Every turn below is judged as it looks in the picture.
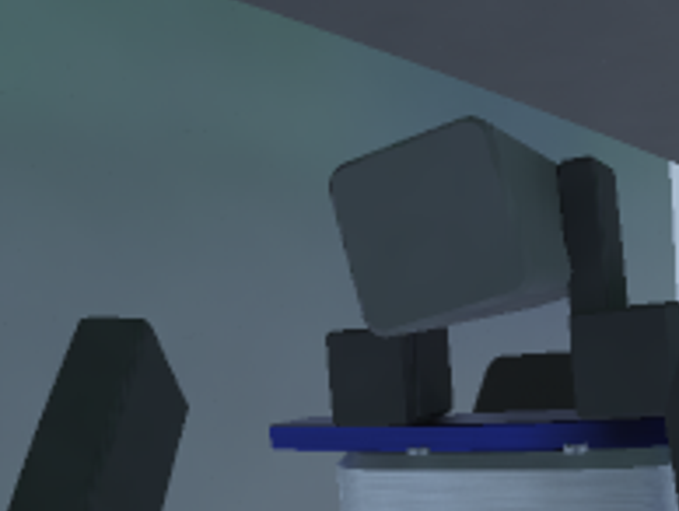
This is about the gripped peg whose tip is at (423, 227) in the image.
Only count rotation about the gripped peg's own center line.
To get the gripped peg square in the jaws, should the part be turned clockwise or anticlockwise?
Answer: Clockwise
